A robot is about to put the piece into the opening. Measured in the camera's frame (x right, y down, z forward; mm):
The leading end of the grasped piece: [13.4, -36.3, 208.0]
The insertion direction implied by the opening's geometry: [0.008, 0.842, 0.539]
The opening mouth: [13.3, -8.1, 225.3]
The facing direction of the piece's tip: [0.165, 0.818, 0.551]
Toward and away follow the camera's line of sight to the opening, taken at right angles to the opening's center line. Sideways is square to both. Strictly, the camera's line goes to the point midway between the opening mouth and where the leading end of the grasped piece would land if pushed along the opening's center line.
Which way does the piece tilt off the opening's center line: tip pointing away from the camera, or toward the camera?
Away

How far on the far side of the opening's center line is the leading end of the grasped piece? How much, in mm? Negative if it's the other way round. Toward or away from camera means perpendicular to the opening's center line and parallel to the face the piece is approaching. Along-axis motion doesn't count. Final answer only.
0.7

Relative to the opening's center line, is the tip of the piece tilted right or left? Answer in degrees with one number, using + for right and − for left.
9
